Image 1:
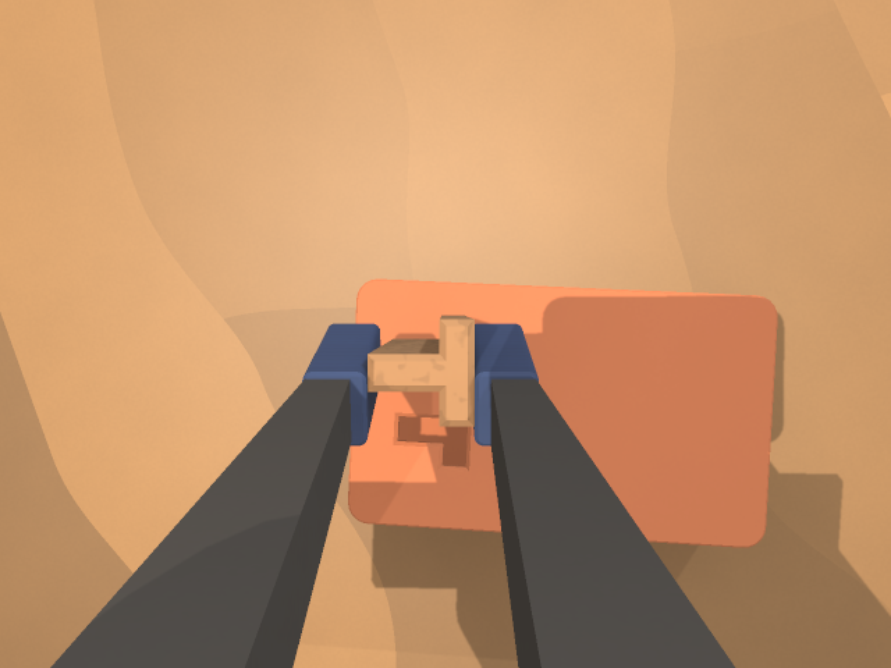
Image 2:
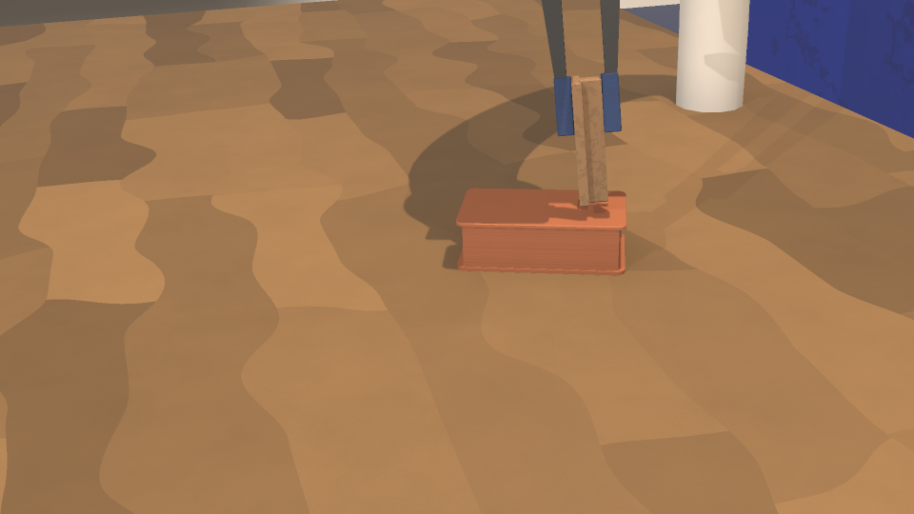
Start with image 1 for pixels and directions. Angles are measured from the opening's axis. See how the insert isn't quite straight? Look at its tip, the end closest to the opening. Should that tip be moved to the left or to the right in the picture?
Right
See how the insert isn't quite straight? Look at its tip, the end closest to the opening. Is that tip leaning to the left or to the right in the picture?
Left
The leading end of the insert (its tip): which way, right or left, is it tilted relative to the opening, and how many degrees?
Left, 5°
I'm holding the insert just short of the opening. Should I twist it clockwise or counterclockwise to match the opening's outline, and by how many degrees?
Clockwise, 3 degrees.
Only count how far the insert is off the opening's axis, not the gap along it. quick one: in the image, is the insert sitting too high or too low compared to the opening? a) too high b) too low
a
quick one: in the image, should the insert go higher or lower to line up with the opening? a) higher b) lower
b
